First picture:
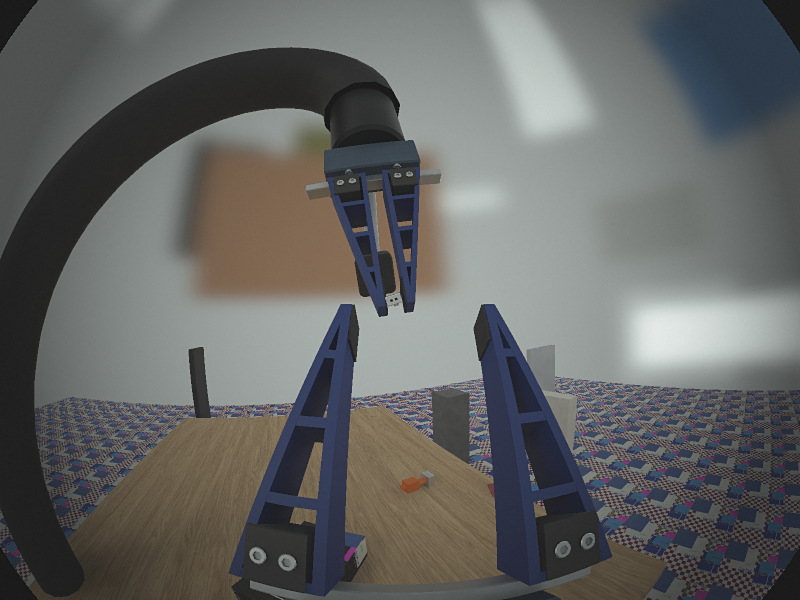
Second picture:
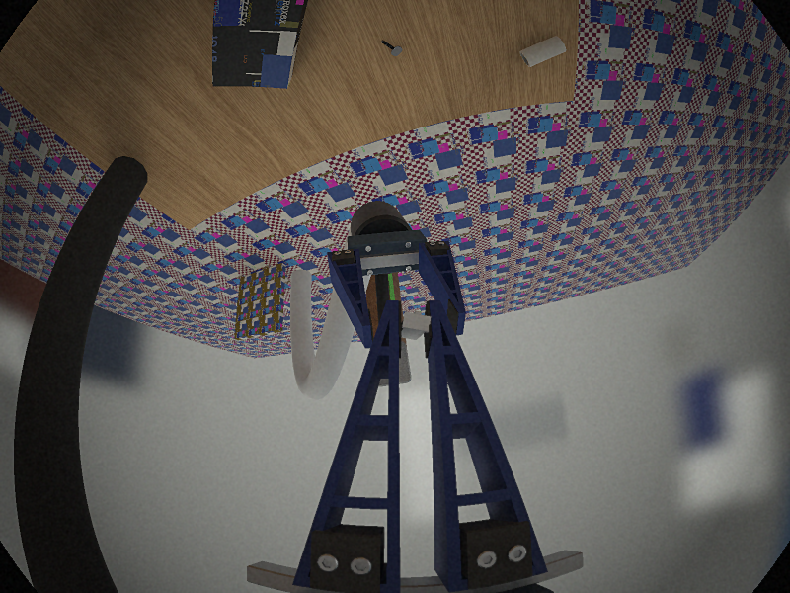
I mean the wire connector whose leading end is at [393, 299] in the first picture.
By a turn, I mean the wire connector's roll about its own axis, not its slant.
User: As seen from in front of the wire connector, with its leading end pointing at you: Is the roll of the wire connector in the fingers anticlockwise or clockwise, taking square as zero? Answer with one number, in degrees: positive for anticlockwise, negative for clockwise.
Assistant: 10
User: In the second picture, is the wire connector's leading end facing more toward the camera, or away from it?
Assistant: away
